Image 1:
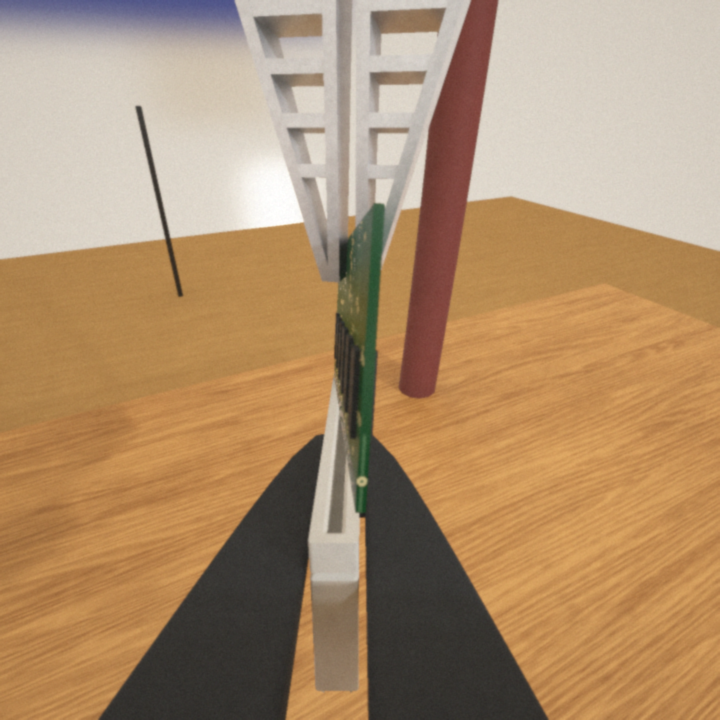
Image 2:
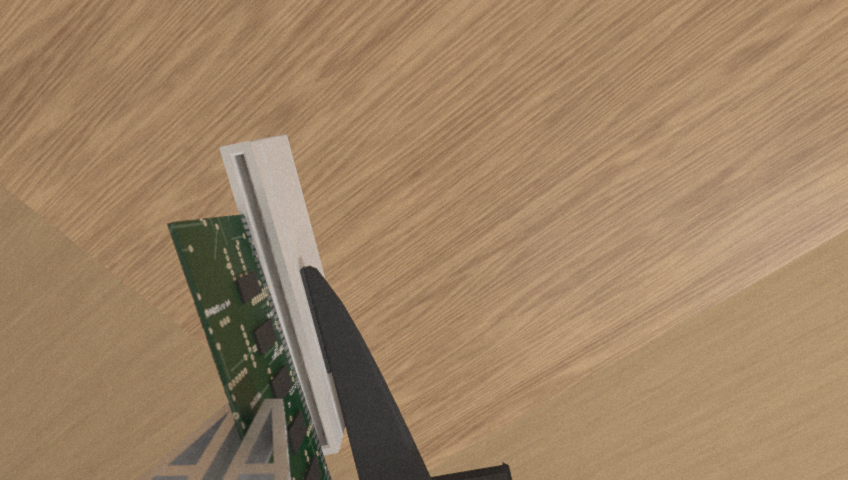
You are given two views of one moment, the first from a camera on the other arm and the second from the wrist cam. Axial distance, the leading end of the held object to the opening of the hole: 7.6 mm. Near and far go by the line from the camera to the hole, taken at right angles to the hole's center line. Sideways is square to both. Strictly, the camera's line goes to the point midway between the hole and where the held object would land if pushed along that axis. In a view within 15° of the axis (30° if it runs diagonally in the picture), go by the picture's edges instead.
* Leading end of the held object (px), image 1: (343, 415)
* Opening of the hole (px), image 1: (343, 415)
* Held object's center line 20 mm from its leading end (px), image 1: (347, 338)
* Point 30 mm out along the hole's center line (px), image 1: (342, 316)
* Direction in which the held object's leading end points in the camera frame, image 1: [-0.06, 0.98, 0.17]
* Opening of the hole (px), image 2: (283, 312)
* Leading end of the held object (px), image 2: (292, 368)
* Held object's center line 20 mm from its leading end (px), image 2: (274, 393)
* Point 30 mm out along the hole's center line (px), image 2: (252, 357)
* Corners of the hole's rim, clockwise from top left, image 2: (234, 160), (244, 158), (326, 442), (318, 444)
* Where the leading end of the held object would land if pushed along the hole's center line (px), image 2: (298, 356)
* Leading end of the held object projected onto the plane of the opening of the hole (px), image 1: (343, 442)
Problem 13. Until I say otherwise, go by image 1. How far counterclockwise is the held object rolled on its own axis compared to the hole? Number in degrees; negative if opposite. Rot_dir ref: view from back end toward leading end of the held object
5
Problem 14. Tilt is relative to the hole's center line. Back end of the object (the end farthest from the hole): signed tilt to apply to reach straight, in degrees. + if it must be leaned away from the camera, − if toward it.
-9°
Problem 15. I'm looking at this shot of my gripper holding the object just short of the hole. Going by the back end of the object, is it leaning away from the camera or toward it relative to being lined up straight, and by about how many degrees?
Away from the camera, 9°
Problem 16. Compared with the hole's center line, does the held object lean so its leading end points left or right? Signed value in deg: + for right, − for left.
-4
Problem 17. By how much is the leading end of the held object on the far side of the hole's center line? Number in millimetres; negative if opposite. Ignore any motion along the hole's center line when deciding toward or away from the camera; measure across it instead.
-15.7
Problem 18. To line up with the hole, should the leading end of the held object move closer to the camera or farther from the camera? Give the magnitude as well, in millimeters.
15.7 mm farther
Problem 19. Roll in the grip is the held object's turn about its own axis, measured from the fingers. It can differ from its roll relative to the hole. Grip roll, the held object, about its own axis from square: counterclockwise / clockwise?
Counterclockwise
